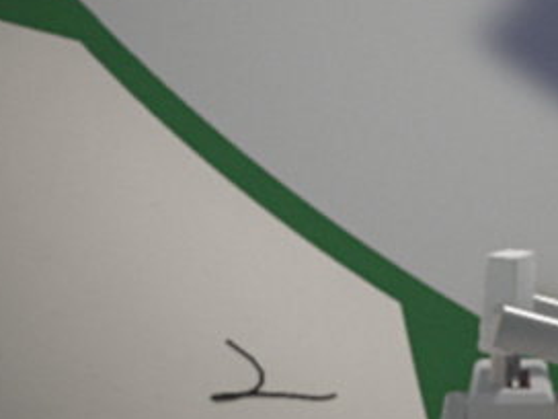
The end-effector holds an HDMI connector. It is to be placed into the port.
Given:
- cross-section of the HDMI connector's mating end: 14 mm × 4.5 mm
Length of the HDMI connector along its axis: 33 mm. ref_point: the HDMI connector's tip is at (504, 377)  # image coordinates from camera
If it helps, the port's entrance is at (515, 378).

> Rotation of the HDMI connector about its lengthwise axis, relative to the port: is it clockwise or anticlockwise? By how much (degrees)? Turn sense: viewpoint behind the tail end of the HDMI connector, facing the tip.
clockwise, 17 deg
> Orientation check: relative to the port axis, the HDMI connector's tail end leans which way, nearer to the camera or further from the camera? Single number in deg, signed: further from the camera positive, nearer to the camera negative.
0
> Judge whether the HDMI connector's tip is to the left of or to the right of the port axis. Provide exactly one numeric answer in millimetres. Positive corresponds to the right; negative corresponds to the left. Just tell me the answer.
-3
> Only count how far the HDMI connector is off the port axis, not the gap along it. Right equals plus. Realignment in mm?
3 mm
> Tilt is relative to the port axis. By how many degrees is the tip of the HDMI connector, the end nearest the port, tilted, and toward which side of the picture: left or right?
4° to the left
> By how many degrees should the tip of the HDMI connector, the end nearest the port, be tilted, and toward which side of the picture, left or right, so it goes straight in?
4° to the right
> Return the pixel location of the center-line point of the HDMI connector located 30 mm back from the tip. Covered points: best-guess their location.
(511, 264)
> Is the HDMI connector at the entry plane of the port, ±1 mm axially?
yes
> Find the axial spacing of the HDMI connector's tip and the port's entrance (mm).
0 mm
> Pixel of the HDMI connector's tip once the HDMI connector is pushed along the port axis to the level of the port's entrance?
(504, 379)
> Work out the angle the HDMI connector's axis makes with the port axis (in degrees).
4 deg
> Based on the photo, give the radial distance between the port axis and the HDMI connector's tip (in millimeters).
3 mm
